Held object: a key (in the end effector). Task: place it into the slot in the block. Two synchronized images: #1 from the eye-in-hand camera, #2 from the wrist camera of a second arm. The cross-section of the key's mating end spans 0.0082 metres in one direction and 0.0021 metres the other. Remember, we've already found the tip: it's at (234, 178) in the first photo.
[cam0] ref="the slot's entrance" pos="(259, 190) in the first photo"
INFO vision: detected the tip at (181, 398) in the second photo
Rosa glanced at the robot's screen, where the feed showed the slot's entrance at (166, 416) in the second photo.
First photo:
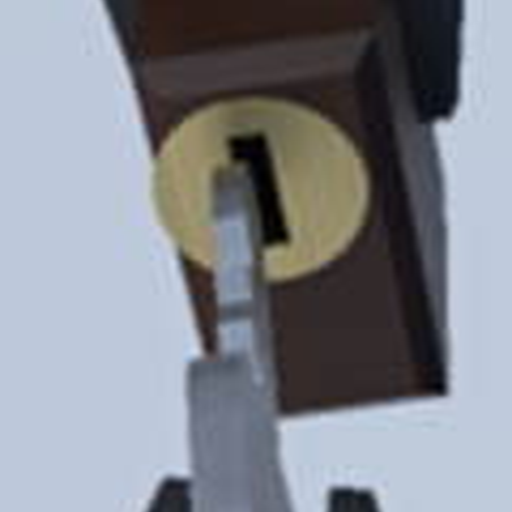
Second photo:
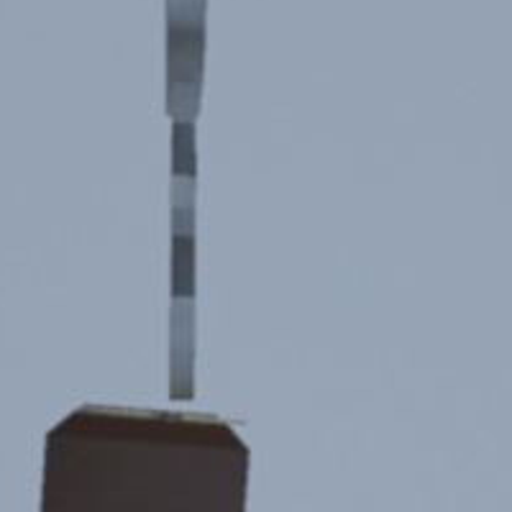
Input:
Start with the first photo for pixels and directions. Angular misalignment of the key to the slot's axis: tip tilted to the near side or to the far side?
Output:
near side

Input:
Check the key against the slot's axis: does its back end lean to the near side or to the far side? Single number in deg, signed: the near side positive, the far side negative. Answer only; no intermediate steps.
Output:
-7

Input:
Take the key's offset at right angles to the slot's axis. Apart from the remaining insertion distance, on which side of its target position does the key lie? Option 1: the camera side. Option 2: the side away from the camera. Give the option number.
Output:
1

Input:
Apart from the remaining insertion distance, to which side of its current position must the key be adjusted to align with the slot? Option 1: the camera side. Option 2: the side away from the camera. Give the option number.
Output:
2

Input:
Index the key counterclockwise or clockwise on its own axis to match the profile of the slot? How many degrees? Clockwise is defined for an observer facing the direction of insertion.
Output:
0 degrees

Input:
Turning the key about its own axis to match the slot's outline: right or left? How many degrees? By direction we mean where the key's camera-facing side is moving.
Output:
0 degrees
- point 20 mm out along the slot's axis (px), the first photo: (244, 367)
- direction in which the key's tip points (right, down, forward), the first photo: [-0.14, -0.66, 0.74]
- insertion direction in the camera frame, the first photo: [-0.05, -0.56, 0.83]
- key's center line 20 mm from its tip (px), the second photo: (183, 164)
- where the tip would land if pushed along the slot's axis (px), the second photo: (180, 417)
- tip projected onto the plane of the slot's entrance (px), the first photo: (235, 165)

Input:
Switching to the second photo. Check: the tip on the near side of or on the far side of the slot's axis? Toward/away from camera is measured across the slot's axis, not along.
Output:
near side

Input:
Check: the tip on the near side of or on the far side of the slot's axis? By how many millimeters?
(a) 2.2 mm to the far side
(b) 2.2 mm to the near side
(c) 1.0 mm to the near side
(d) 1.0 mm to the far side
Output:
b
